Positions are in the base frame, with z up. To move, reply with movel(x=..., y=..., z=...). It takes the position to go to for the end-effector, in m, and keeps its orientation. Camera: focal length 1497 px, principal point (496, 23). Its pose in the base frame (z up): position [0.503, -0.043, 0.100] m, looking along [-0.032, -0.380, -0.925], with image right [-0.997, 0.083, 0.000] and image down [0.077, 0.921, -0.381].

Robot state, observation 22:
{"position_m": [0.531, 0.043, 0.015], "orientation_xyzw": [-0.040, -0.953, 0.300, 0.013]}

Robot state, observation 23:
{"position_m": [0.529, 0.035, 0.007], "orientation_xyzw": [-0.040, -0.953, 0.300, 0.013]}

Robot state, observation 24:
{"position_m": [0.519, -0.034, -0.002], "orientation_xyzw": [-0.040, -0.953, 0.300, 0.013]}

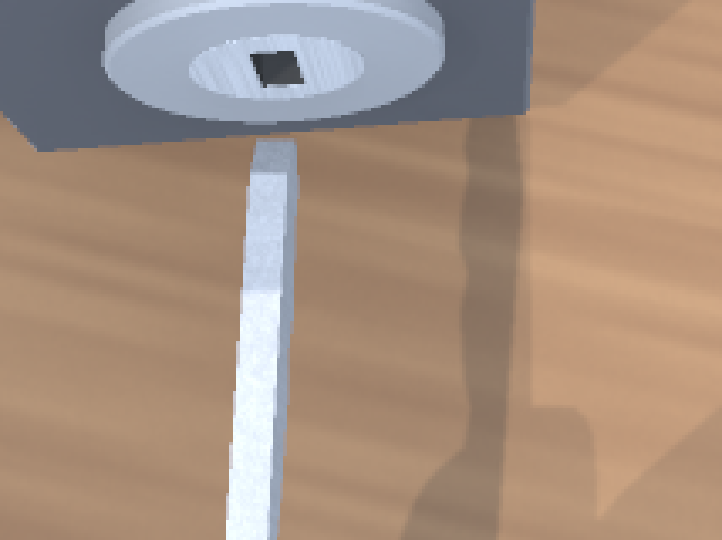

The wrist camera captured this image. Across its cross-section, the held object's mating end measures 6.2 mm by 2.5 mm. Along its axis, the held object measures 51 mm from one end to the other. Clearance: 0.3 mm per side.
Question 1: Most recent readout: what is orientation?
[-0.040, -0.953, 0.300, 0.013]
